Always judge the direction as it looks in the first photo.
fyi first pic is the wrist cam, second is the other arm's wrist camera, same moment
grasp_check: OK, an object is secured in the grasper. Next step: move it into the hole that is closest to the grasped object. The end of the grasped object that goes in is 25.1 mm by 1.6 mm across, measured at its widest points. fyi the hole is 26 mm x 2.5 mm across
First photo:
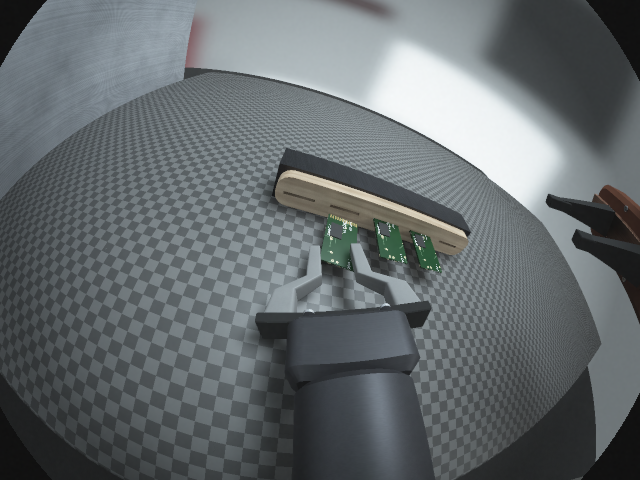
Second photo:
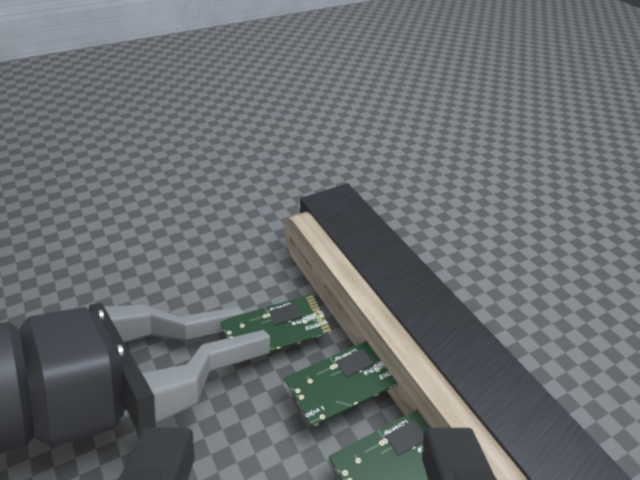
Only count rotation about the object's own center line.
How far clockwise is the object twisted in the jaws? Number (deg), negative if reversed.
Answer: 21
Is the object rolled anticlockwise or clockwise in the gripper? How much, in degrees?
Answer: Clockwise, 21°
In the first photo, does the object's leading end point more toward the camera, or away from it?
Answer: Away
